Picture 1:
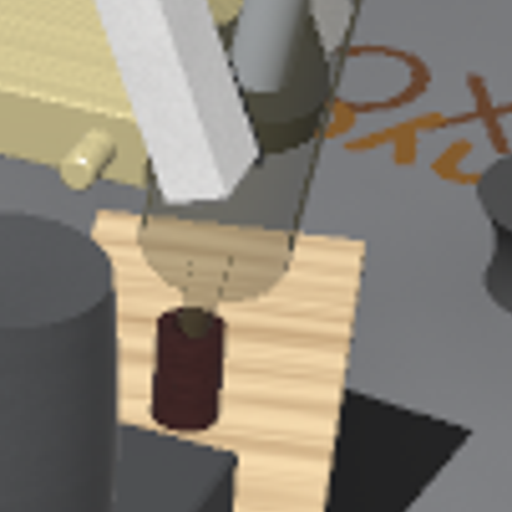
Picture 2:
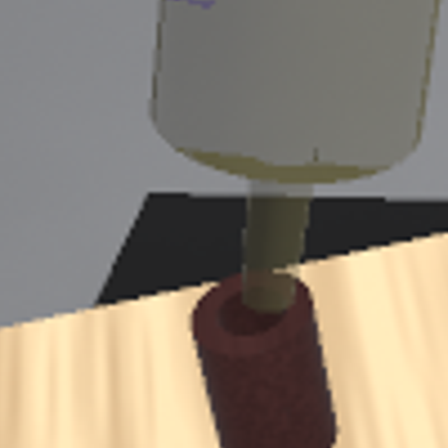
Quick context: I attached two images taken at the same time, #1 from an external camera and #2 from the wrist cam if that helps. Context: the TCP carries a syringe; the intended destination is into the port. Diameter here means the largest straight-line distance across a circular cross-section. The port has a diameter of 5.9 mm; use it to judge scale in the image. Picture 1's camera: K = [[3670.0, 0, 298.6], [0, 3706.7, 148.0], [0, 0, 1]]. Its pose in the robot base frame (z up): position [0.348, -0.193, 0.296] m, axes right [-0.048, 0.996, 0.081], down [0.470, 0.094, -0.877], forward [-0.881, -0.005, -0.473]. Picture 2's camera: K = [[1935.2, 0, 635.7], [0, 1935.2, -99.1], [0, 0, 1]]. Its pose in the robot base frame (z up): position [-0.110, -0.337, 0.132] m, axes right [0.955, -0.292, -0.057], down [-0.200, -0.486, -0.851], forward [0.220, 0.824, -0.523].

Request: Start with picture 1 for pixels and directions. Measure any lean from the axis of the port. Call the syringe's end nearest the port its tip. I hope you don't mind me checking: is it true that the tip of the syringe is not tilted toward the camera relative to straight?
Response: Yes

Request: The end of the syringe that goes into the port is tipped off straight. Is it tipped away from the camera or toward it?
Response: away
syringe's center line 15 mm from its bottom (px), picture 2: (285, 140)
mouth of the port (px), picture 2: (251, 311)
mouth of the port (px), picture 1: (191, 325)
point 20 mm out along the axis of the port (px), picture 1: (201, 204)

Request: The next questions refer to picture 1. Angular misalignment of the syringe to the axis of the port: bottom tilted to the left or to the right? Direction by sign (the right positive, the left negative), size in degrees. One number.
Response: -7

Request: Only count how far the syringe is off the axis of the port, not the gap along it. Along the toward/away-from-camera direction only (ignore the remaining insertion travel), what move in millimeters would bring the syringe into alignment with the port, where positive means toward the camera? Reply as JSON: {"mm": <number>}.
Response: {"mm": -1.5}
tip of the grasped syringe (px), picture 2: (267, 297)
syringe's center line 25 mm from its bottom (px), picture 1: (224, 206)
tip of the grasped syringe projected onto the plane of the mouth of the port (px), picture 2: (268, 304)
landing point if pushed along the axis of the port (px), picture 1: (193, 330)
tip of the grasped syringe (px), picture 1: (193, 326)
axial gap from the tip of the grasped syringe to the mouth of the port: 0.8 mm
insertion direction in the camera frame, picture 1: [-0.08, 0.88, 0.47]
